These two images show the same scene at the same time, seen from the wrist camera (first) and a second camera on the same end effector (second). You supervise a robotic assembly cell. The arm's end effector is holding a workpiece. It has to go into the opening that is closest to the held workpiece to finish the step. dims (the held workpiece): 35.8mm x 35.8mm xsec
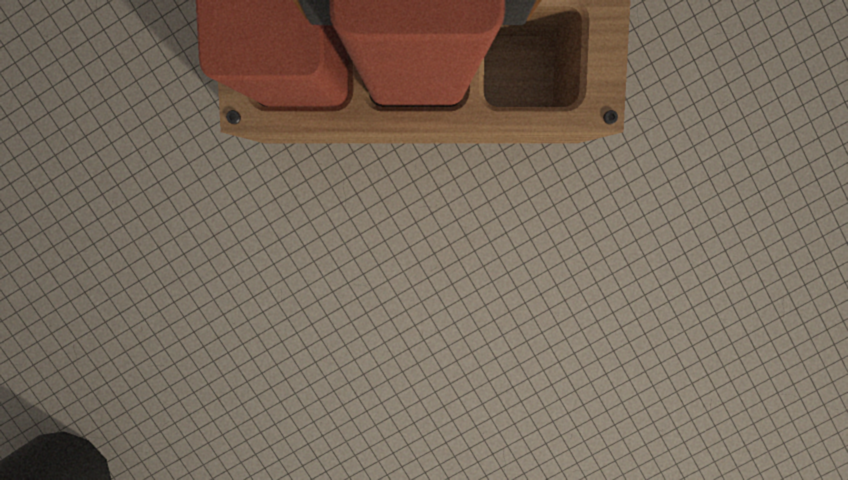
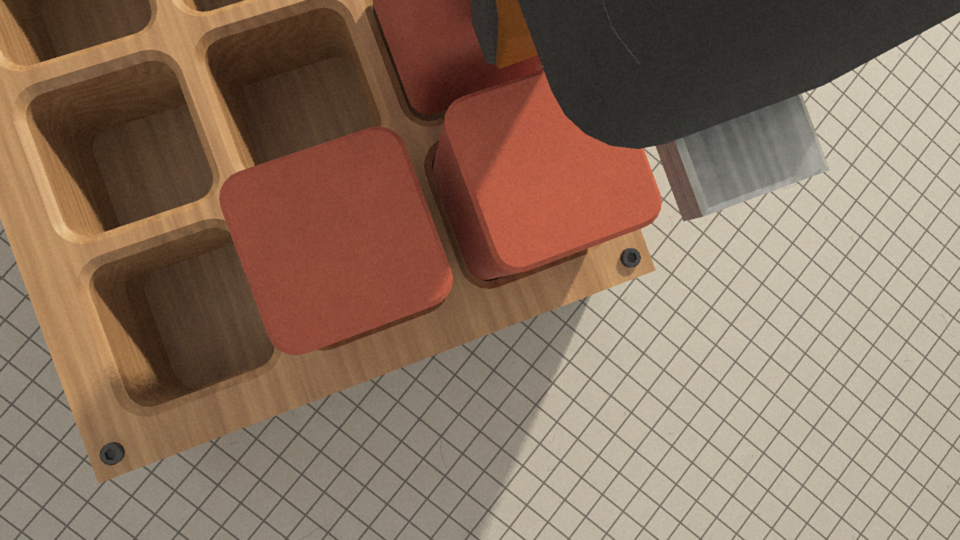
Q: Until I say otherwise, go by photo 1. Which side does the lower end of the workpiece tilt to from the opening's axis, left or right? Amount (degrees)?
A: 0°
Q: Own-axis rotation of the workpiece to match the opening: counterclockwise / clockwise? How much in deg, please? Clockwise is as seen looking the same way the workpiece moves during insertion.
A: 0°
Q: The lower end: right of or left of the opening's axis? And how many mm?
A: 0 mm
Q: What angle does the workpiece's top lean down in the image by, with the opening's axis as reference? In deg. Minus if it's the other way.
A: 0
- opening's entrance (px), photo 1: (416, 55)
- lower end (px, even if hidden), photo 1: (417, 55)
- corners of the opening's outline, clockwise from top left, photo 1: (366, 4), (465, 4), (464, 106), (367, 106)
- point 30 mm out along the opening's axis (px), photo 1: (415, 30)
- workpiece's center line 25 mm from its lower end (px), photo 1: (417, 35)
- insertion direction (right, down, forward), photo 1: [0.00, -0.12, 0.99]
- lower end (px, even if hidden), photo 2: (457, 34)
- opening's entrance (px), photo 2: (457, 35)
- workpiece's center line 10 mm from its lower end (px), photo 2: (460, 18)
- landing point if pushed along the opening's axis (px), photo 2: (457, 34)
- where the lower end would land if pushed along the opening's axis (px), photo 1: (417, 55)
